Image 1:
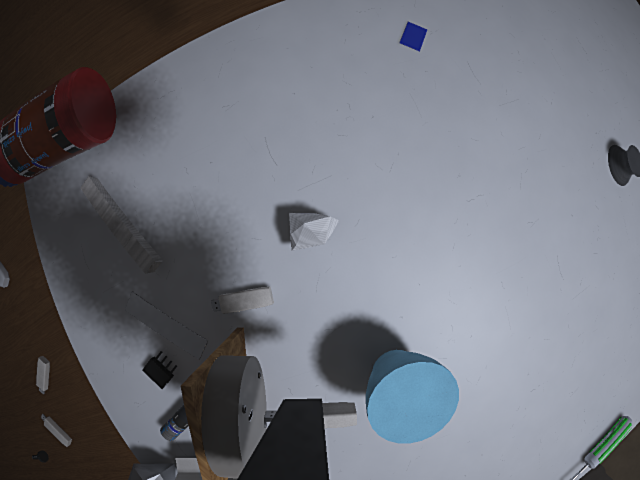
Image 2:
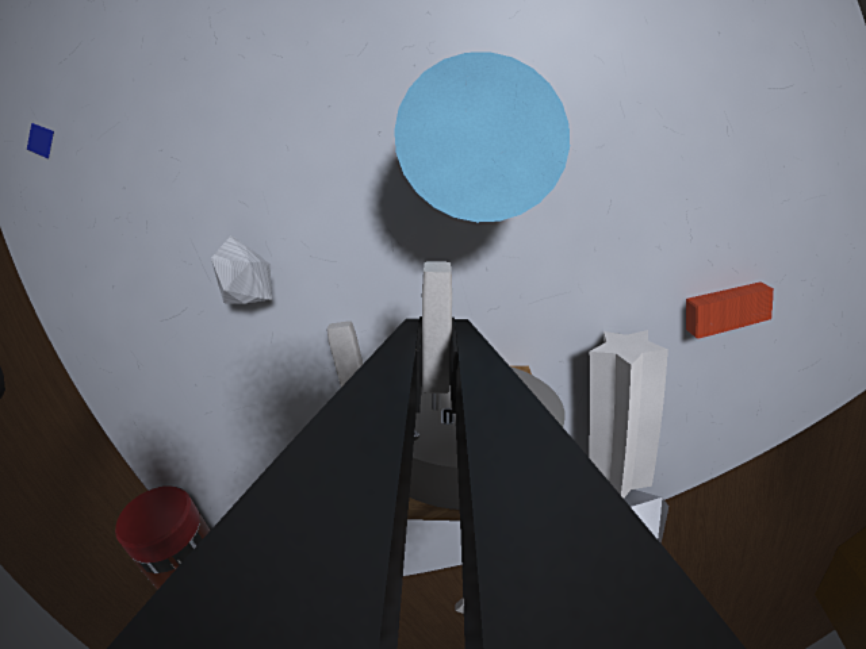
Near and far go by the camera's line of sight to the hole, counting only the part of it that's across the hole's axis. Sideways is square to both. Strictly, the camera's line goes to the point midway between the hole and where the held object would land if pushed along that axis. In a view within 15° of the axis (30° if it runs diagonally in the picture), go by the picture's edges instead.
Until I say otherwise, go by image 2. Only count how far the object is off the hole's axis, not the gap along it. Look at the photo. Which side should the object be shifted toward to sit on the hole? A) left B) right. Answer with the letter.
B

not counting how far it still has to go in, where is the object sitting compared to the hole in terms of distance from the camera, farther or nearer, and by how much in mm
nearer, 6.1 mm

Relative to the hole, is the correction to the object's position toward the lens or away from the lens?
Away from the lens

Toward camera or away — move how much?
6.1 mm away from the camera.
